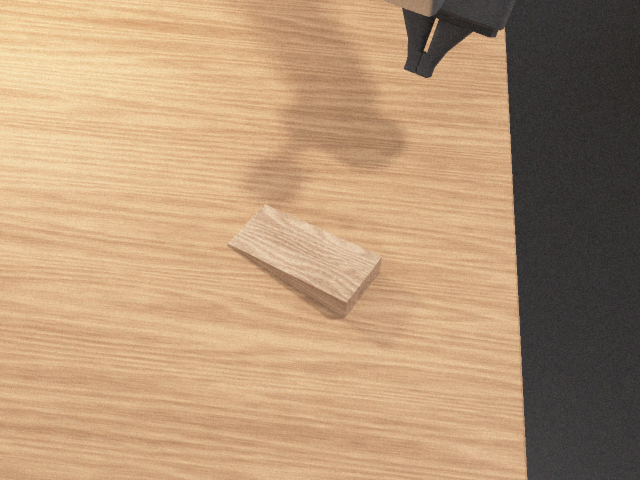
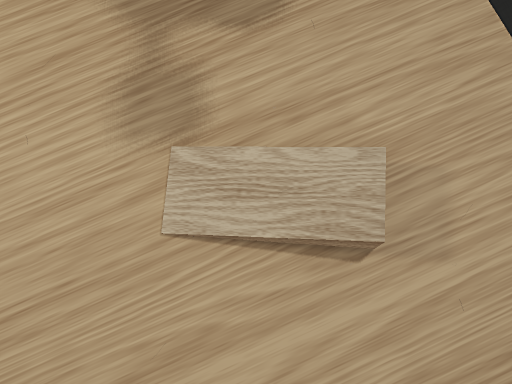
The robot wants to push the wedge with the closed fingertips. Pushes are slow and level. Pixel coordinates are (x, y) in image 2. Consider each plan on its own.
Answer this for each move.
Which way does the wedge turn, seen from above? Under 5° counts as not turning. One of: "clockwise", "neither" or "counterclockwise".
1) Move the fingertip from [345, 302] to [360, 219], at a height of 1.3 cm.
counterclockwise
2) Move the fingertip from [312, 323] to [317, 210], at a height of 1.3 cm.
counterclockwise
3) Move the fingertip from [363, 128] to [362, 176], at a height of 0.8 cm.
clockwise
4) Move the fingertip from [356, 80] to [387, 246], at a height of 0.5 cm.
clockwise
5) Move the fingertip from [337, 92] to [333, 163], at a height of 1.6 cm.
clockwise
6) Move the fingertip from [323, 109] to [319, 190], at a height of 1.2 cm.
clockwise
